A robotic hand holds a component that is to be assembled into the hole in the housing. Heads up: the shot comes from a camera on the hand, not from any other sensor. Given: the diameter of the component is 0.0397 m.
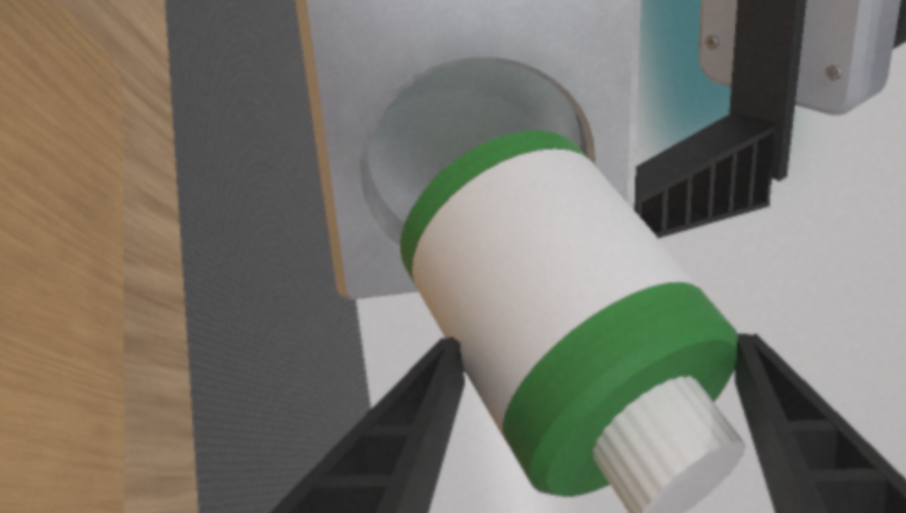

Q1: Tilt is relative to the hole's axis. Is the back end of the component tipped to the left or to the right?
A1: right
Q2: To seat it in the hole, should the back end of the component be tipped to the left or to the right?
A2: left
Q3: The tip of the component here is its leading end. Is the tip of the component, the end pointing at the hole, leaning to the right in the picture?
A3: No
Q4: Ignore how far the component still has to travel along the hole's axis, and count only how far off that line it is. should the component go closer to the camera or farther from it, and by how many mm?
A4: closer to the camera, 2.4 mm
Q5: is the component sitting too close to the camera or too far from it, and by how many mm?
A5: too far from the camera, 2.4 mm
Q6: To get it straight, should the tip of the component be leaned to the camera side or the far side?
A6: Lean it 22° to the far side.
